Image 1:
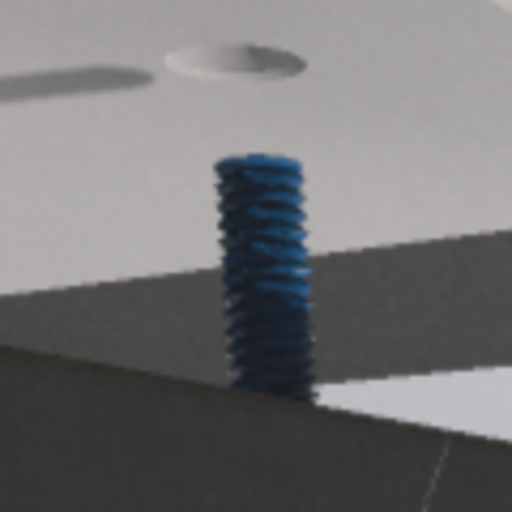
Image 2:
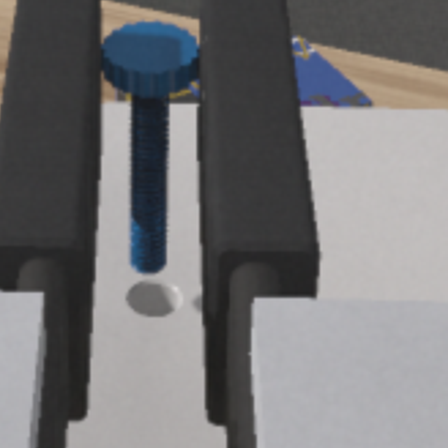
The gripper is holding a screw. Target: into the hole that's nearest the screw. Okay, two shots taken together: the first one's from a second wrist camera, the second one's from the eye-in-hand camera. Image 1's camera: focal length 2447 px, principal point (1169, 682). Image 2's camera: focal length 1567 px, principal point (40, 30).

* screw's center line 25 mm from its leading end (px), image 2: (150, 66)
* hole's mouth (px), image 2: (154, 298)
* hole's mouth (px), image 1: (236, 63)
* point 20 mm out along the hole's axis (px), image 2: (156, 147)
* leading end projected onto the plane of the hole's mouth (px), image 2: (147, 296)
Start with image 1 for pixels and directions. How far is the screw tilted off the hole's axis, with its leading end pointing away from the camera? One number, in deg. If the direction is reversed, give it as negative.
0
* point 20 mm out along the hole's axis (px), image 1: (265, 502)
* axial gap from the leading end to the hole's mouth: 5 mm
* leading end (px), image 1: (258, 164)
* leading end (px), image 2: (148, 263)
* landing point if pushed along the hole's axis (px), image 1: (252, 62)
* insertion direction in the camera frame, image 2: [0.03, 0.85, 0.53]
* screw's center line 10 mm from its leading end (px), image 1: (273, 383)
